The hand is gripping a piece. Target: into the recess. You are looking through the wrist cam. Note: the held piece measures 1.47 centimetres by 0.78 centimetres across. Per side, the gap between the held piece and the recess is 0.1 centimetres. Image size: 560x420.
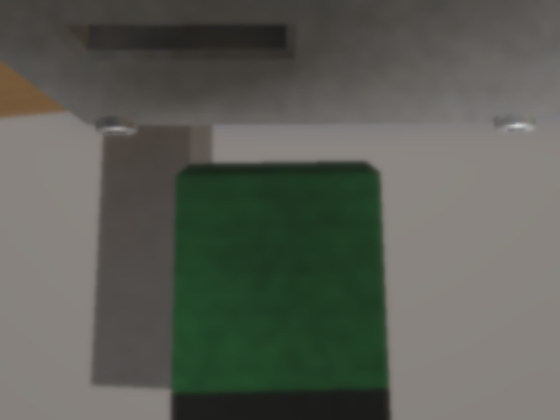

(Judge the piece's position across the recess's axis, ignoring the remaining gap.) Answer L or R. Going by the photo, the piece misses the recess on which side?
R

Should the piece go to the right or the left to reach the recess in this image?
The left
